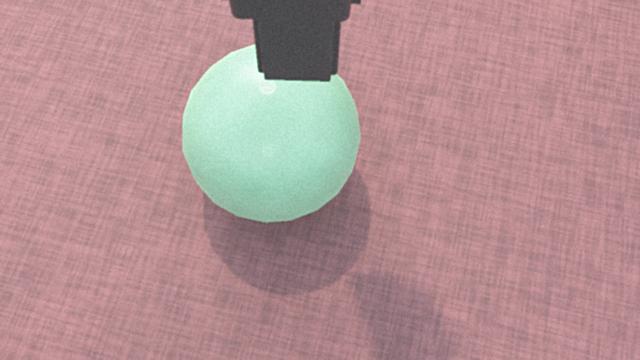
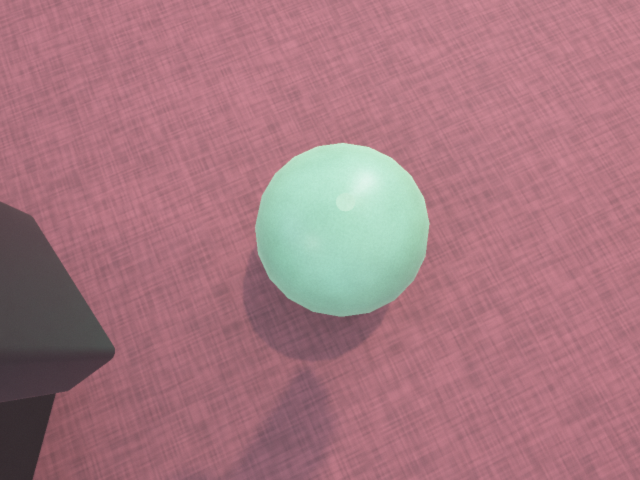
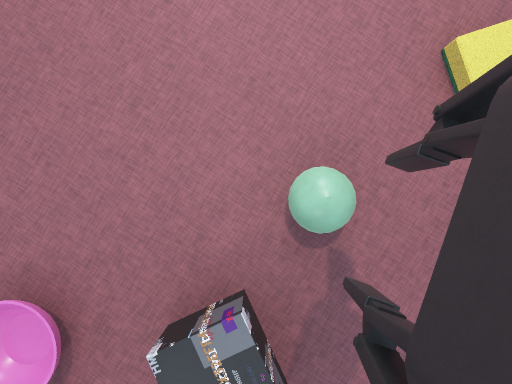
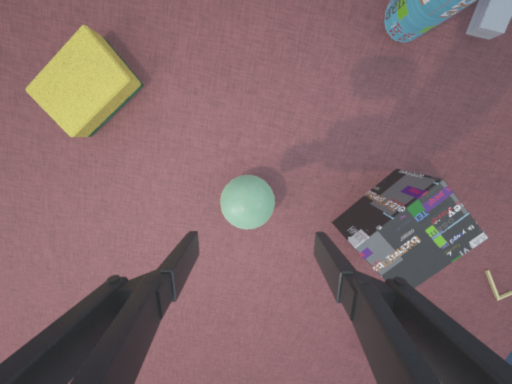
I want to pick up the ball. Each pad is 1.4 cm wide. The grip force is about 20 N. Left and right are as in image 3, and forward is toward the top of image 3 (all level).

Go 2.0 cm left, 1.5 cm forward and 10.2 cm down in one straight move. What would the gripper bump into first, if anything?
Nothing
